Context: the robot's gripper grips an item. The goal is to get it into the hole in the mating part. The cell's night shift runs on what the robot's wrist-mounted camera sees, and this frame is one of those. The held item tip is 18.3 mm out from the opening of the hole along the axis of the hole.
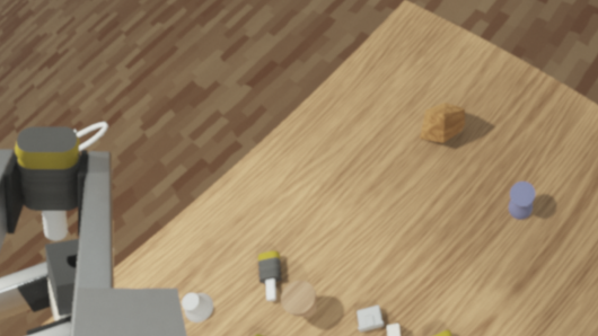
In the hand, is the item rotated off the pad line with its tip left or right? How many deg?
1° right
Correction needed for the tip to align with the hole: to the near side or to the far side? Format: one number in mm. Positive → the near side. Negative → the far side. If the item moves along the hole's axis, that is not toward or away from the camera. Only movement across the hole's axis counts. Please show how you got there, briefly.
Tip at (56, 232), hole at (78, 259)
Gap along the axis ≈ 18.3 mm
Pushed straight in, it lands at (58, 266)
Its miss has a component of 5.6 px to the near side
Scale that way ≈ 1.97 px/mm
Offset = 5.6 / 1.97 = 2.8 mm
Final answer: -2.8
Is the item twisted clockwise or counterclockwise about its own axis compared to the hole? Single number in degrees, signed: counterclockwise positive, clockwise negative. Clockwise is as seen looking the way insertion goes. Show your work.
Across its tip, its midline runs from (45, 232) to (66, 232)
Matched to the hole, that would run from (45, 234) to (66, 230)
So it's rolled about 16° clockwise
Final answer: -16
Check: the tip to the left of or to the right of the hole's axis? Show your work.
Tip at (56, 232), hole at (78, 259)
Gap along the axis ≈ 18.3 mm
Pushed straight in, it lands at (58, 266)
Its miss has a component of 20.3 px left
Scale that way ≈ 2.66 px/mm
Offset = 20.3 / 2.66 = 7.6 mm
Final answer: Left
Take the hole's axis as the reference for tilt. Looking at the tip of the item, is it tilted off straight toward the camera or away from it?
Away
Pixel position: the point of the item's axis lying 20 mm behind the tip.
(52, 192)
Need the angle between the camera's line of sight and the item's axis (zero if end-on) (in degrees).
42
